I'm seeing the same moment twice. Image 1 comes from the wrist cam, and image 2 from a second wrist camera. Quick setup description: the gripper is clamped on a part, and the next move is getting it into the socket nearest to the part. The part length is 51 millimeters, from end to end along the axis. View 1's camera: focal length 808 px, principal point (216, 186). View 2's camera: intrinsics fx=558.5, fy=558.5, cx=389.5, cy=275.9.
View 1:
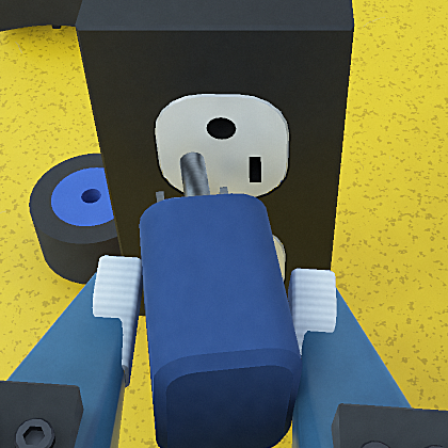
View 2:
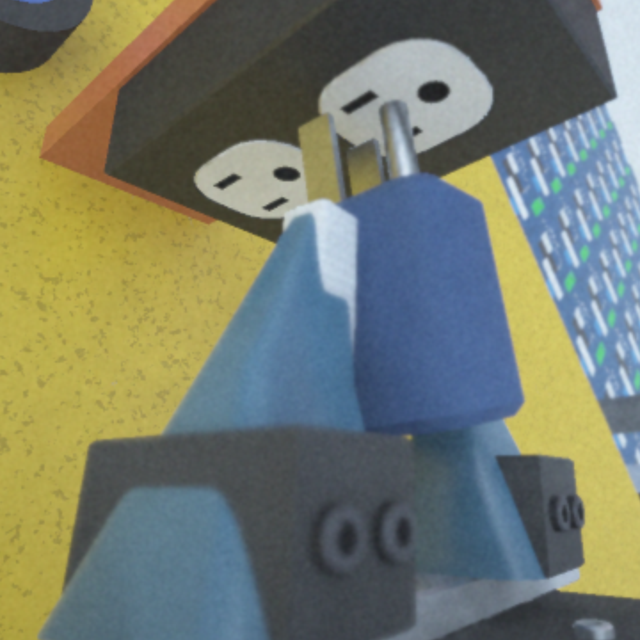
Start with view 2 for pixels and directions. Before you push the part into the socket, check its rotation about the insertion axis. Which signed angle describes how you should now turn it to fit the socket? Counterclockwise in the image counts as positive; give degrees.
+4°
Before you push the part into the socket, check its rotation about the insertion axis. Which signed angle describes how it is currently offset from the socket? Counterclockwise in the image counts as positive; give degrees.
-4°
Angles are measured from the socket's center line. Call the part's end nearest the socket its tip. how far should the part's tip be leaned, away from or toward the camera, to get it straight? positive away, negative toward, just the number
+9°
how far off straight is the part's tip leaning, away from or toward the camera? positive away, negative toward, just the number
-9°
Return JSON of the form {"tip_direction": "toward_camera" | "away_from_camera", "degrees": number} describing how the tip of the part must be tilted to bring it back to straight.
{"tip_direction": "away_from_camera", "degrees": 9}
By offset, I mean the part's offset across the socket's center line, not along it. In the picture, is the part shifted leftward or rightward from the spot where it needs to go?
It's shifted leftward.
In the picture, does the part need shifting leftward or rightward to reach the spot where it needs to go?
It needs shifting rightward.
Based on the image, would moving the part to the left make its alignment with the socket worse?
Yes
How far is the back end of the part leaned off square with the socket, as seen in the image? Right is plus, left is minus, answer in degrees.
7°
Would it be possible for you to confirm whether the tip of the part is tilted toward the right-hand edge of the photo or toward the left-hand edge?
It is tilted toward the left-hand edge.
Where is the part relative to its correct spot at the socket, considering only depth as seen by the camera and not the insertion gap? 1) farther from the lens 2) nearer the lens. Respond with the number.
2
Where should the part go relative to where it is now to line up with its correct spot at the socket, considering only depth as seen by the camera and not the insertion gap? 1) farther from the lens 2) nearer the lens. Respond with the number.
1
